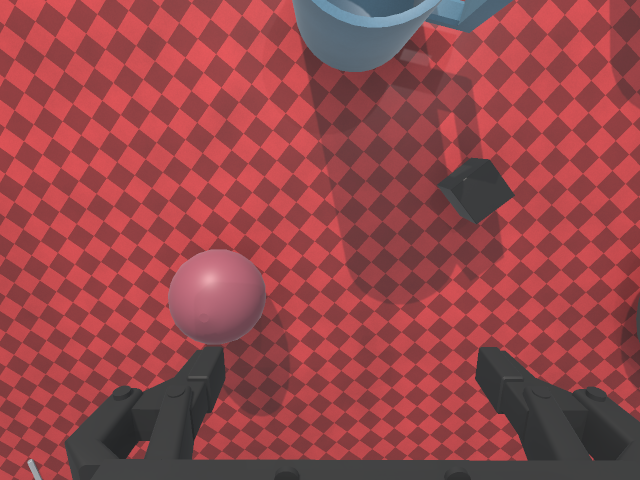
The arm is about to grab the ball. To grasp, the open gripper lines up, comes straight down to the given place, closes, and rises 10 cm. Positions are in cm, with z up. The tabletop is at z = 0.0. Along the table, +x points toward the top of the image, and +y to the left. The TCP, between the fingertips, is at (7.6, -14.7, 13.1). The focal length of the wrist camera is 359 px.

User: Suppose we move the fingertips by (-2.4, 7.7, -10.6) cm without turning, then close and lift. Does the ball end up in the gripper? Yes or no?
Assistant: Yes
